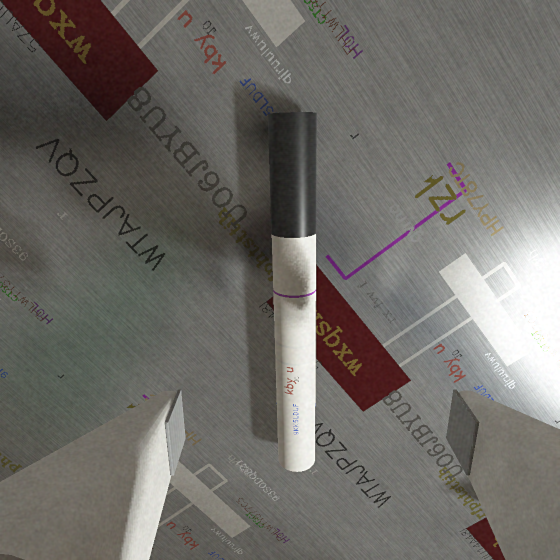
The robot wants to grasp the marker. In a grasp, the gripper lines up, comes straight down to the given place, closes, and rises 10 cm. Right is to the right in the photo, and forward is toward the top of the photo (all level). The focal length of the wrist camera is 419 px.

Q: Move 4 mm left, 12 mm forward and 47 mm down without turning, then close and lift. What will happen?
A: It's held firmly, and lifts cleanly.

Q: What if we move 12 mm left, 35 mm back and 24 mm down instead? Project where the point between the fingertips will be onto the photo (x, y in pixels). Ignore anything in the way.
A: [275, 453]

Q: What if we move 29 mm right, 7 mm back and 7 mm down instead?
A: [409, 419]

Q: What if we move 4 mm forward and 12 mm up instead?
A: [320, 428]

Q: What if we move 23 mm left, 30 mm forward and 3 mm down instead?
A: [234, 314]
